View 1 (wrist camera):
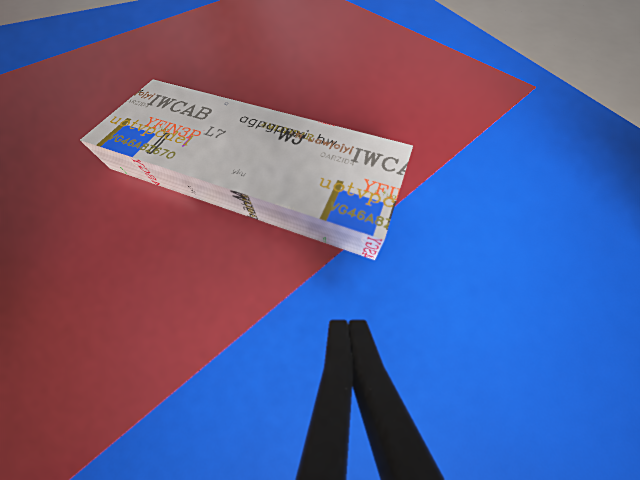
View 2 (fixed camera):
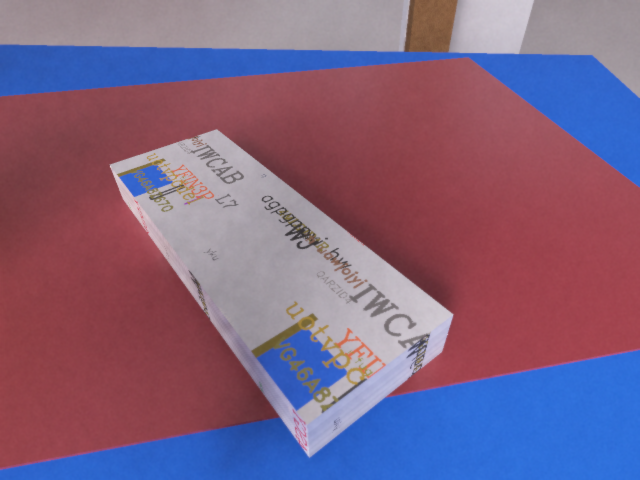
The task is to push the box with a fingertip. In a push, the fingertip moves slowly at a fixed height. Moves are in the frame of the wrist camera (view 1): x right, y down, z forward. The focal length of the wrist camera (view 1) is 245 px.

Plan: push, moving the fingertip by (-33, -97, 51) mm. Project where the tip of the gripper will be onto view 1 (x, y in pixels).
(283, 137)

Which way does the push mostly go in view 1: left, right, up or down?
up

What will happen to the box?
It slides, and turns counterclockwise by about 30° (seen from above).
